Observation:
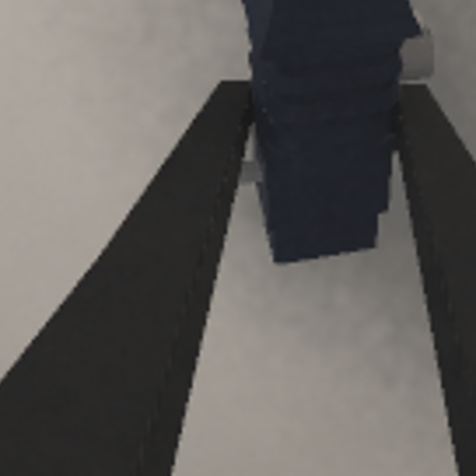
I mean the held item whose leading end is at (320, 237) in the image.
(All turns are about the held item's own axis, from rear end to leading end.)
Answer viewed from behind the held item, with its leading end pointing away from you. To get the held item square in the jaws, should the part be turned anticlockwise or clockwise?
clockwise
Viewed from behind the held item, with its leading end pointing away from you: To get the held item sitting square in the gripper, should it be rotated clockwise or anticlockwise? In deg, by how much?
clockwise, 14.2°
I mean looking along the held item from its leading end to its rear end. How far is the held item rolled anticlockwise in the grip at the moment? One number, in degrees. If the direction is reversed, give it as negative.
-14.2
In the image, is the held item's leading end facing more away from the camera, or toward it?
away
